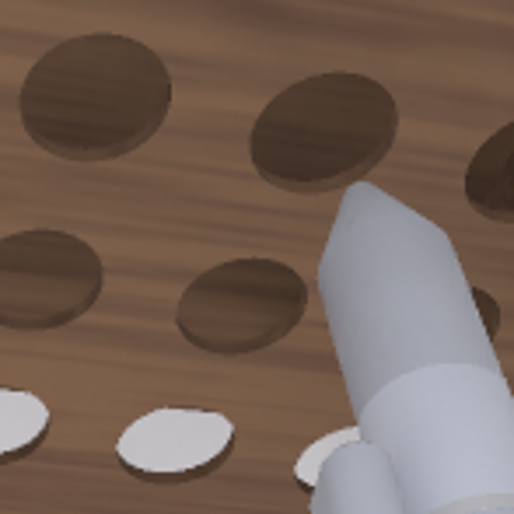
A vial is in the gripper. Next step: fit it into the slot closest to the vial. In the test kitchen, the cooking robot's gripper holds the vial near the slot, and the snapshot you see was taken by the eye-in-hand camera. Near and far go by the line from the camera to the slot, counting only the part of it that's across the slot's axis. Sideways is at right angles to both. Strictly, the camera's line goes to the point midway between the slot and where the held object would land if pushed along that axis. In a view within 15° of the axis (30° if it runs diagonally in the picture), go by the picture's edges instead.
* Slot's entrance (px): [323, 135]
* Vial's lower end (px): [359, 194]
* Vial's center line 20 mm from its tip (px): [403, 325]
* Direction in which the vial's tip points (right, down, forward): [-0.02, -0.73, 0.68]
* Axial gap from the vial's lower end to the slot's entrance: 11.4 mm
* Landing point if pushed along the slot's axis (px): [335, 128]
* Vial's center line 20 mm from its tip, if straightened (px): [409, 328]

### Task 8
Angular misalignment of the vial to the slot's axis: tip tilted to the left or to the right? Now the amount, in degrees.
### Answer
1 degree right

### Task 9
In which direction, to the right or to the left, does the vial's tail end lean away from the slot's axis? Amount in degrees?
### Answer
1 degree left

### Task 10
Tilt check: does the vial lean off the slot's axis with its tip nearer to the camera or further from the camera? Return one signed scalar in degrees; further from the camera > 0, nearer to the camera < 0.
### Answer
2
